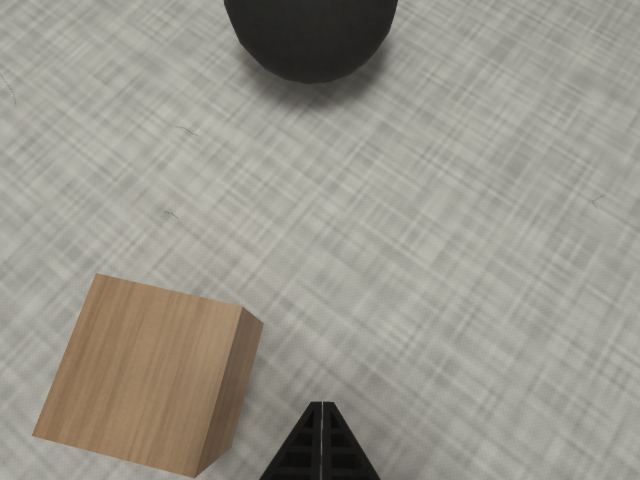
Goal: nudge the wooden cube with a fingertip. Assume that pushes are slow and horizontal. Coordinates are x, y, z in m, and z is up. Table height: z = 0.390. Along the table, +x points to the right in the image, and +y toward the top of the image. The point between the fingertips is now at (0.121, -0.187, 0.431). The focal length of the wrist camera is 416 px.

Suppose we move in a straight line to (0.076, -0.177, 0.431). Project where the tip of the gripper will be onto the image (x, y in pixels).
(169, 373)

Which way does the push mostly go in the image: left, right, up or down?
left

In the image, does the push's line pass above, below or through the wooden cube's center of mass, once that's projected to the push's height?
Through it

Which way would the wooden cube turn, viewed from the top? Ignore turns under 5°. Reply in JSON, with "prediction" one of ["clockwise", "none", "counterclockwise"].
{"prediction": "none"}
